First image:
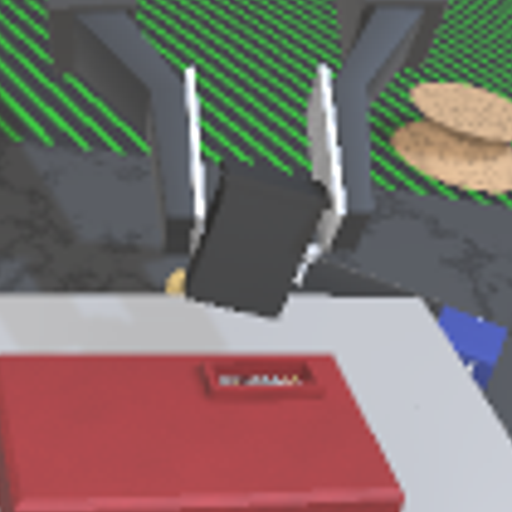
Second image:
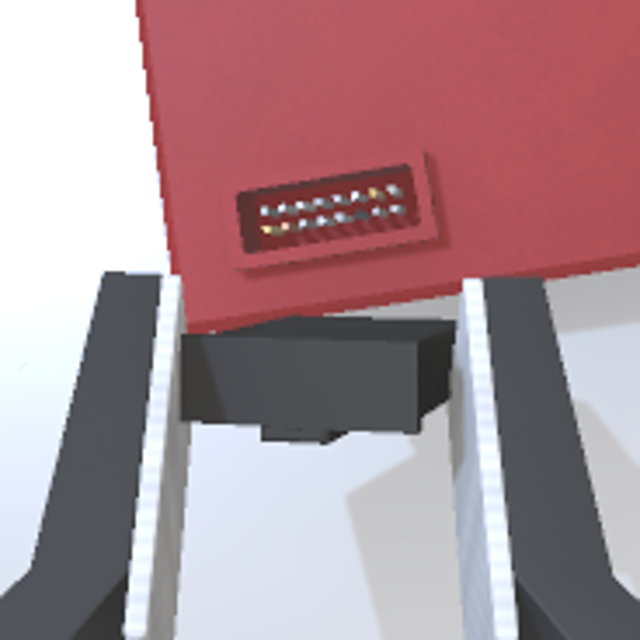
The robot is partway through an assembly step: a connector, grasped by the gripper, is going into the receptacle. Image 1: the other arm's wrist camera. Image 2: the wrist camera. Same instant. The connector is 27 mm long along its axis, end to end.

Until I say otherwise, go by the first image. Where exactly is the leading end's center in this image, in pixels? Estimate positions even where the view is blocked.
(230, 301)
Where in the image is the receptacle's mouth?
(263, 372)
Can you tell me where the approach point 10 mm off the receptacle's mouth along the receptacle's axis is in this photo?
(274, 328)
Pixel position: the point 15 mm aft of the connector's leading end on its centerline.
(256, 234)
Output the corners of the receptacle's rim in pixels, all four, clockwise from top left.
(209, 362), (306, 361), (317, 383), (218, 384)
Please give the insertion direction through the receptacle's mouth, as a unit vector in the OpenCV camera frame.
[-0.05, 0.82, 0.56]
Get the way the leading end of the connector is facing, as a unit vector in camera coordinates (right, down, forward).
[-0.21, 0.82, 0.54]
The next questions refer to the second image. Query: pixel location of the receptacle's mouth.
(326, 209)
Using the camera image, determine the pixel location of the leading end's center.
(377, 350)
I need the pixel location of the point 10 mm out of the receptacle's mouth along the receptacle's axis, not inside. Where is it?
(312, 205)
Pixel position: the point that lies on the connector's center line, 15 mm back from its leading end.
(335, 366)
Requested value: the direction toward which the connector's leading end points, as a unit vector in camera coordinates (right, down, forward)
[0.31, 0.13, 0.94]
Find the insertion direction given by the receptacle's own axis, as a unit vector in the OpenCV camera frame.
[0.16, 0.16, 0.97]
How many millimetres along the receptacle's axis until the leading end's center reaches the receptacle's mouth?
5.5 mm
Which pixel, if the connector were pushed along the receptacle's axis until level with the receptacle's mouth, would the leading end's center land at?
(383, 346)
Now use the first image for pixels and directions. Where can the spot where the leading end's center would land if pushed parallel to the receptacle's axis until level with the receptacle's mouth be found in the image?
(224, 325)
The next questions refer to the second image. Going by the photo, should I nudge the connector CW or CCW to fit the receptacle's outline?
Nudge it 9° CCW.
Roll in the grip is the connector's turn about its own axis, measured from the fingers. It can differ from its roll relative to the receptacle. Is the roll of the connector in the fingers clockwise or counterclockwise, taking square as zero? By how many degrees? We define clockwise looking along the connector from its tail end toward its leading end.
1 deg counterclockwise
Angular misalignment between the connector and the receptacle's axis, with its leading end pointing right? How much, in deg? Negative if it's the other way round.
9
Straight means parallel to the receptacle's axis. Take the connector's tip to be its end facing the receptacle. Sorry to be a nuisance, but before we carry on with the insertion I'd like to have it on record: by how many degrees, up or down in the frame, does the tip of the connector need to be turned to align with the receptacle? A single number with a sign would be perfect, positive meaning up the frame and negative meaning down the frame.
-2°
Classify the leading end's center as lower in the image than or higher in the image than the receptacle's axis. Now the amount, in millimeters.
14.2 mm lower
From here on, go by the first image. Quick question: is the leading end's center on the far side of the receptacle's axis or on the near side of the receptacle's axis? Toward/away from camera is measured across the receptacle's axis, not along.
far side
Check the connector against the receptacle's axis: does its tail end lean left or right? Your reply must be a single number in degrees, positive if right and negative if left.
8
